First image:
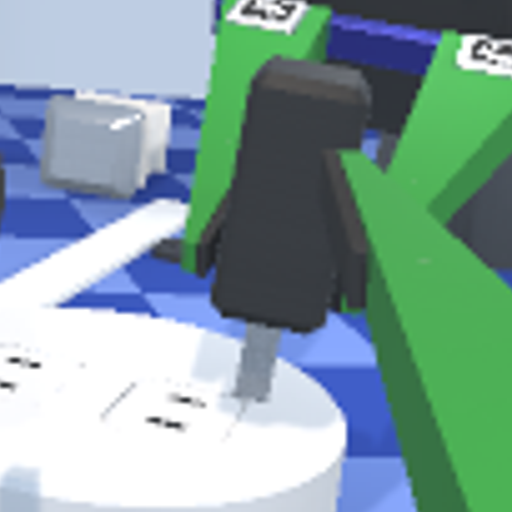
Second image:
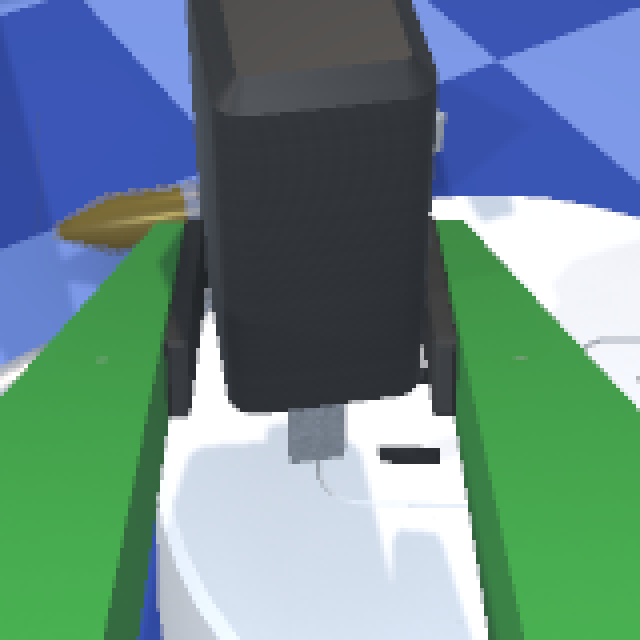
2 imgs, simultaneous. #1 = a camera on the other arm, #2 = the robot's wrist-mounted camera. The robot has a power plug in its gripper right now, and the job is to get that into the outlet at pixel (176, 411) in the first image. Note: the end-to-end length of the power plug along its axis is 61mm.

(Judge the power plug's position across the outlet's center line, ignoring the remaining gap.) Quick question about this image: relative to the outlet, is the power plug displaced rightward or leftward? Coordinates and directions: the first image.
It's displaced rightward.
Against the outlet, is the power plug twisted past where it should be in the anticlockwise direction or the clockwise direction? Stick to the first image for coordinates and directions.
anticlockwise
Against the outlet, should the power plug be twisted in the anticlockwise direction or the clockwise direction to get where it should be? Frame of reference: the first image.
clockwise
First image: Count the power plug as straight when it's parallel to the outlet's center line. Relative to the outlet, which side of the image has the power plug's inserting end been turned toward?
Left
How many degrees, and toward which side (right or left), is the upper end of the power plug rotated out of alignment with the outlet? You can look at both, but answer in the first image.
3° to the right
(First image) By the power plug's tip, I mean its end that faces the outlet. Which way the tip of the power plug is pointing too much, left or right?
It points too much to the left.
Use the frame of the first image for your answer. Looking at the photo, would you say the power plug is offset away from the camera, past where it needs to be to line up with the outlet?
Yes
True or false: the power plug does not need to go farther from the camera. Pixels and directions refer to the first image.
True
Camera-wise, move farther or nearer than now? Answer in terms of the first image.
Nearer
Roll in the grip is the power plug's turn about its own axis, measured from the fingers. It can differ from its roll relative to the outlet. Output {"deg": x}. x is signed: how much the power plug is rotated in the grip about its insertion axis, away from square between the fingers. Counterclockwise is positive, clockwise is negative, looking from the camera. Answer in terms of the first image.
{"deg": 9}
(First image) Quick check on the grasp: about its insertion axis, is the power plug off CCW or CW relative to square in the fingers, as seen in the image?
CCW
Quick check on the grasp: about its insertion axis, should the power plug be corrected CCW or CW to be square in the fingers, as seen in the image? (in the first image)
CW
